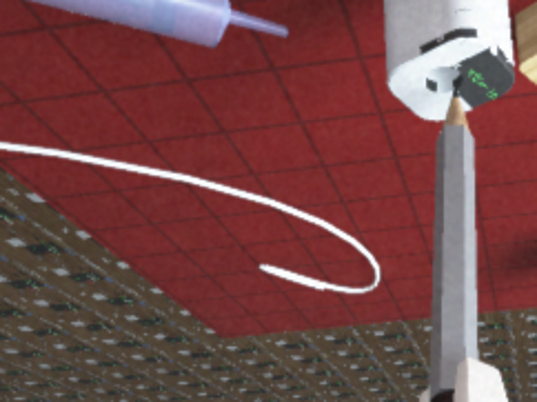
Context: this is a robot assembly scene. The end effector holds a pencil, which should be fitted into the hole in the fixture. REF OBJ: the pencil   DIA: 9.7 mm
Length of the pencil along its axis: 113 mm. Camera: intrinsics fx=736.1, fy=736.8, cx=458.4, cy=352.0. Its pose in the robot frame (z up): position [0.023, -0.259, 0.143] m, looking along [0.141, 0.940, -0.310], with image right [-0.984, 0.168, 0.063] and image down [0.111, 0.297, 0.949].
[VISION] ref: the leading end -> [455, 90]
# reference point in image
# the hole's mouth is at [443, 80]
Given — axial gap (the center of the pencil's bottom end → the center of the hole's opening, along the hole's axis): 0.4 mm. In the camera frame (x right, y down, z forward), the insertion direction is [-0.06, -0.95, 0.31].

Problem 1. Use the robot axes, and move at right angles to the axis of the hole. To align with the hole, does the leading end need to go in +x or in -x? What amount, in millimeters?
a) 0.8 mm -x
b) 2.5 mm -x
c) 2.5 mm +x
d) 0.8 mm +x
c
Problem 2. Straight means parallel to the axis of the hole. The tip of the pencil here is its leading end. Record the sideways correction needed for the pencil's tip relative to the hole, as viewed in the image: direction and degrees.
Left, 2.8°
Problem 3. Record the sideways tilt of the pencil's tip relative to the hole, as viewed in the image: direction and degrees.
Right, 2.8°
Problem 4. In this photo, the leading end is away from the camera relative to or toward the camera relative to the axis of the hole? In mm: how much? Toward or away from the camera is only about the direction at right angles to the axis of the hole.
away, 4.1 mm
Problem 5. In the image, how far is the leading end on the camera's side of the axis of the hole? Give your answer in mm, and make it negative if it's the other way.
-4.1
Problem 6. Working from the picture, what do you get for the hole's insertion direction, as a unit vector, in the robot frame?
[0.00, 0.00, -1.00]
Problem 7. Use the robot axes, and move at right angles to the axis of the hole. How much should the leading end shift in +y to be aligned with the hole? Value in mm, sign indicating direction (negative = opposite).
-4.5
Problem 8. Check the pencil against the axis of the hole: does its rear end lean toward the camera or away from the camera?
toward
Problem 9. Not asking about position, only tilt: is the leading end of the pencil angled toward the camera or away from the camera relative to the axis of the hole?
away
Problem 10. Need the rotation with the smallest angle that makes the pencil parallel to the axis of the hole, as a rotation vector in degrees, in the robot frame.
[-18, 0, 0]
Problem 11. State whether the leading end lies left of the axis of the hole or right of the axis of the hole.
right
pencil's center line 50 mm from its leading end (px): [454, 215]
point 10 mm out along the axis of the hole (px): [445, 111]
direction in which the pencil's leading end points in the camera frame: [0.00, -0.81, 0.59]
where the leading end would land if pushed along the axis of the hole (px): [455, 88]
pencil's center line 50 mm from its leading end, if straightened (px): [467, 253]
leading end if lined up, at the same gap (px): [443, 81]
